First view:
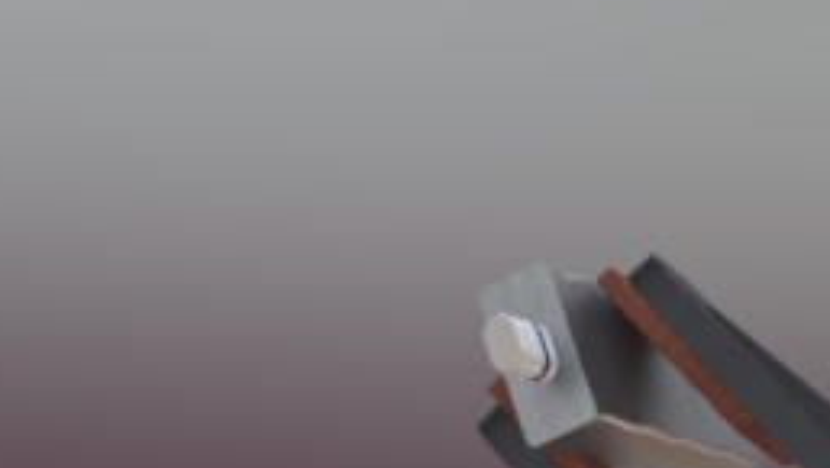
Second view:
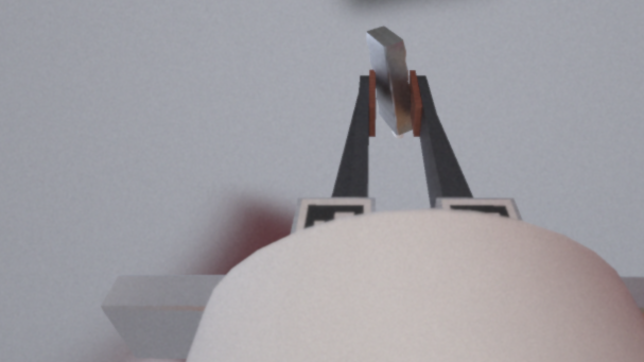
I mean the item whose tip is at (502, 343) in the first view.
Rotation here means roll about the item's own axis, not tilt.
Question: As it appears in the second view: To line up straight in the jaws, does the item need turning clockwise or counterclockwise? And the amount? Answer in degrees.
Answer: Clockwise, 23.7 degrees

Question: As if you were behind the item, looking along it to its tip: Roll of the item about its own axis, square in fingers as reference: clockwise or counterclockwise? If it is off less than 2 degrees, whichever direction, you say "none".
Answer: Counterclockwise

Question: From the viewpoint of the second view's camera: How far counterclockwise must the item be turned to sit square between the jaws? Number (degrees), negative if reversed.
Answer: -23.7

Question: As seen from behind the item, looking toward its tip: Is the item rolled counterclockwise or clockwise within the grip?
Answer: Counterclockwise

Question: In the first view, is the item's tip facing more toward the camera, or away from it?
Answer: Toward

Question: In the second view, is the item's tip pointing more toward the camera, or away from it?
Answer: Away
